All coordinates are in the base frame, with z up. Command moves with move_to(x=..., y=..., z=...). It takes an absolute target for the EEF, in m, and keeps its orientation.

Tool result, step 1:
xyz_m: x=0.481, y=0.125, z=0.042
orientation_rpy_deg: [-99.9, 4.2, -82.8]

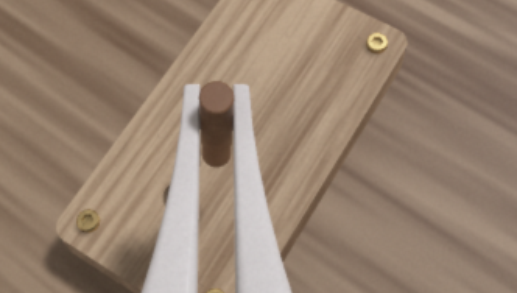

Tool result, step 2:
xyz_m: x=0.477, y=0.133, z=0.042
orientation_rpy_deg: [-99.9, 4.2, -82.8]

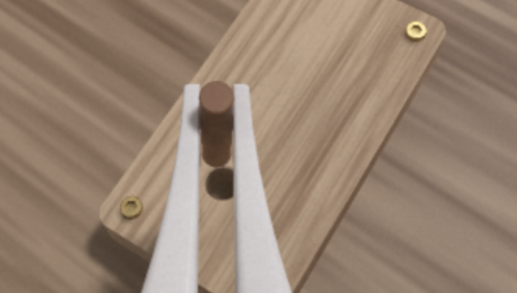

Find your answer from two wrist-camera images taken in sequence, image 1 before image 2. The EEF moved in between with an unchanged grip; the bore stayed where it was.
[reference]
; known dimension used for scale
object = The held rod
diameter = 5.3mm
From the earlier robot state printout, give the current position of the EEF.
x=0.477, y=0.133, z=0.042
